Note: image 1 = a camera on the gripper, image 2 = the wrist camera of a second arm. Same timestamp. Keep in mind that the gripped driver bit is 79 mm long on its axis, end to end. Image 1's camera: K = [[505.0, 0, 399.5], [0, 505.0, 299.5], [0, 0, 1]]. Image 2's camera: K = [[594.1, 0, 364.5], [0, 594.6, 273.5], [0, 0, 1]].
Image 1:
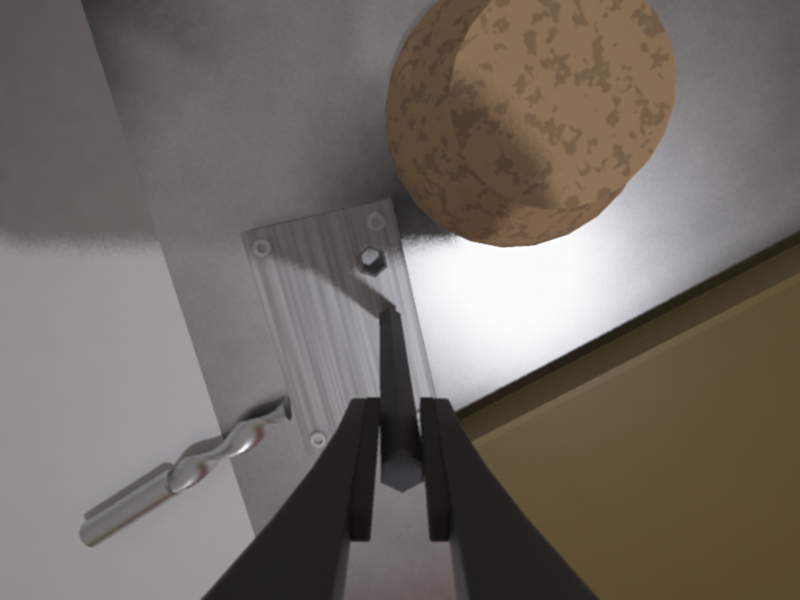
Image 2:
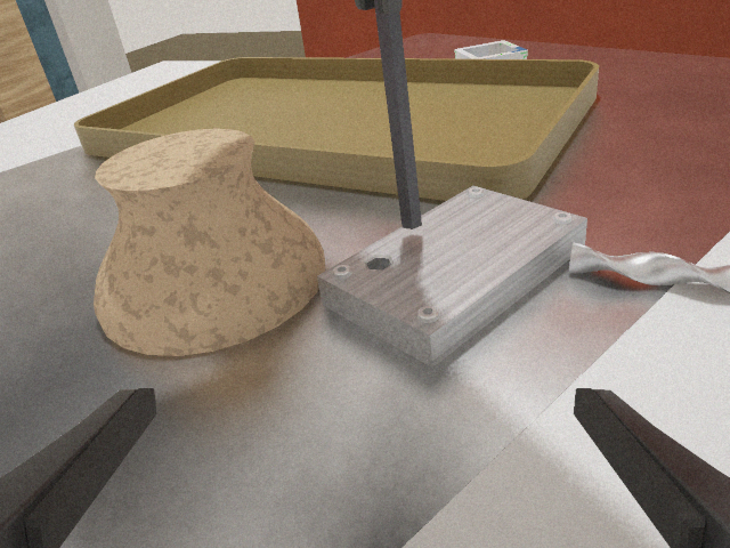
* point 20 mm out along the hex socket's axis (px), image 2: (371, 202)
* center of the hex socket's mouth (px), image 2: (378, 262)
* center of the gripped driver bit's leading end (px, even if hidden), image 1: (389, 318)
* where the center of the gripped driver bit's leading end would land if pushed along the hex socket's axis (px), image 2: (412, 237)
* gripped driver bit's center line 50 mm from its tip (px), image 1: (395, 388)

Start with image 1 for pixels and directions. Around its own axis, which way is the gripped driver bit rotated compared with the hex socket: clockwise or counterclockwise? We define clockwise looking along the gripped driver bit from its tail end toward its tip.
clockwise

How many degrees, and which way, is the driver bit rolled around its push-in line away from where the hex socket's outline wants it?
13° clockwise.
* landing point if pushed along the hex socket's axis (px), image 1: (390, 314)

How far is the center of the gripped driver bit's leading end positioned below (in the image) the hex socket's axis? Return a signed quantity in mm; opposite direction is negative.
16.2

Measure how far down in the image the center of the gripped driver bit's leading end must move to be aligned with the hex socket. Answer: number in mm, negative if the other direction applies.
-16.2
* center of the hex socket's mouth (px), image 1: (371, 261)
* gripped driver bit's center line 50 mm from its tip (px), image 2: (393, 61)

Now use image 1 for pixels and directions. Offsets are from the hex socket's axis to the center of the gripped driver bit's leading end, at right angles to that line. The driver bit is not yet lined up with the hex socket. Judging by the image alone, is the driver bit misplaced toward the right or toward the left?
Toward the right
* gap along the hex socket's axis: 4.5 mm
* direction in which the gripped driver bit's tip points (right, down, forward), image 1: [-0.04, -0.24, 0.97]
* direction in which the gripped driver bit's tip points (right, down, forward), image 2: [0.14, 0.85, 0.50]
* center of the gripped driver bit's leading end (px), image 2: (411, 225)

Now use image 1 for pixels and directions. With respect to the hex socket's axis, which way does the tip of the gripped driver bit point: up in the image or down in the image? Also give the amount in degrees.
0 deg

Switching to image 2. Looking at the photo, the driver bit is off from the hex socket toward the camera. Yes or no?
No

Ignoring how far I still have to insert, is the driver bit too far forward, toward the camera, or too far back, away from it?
It's too far back.
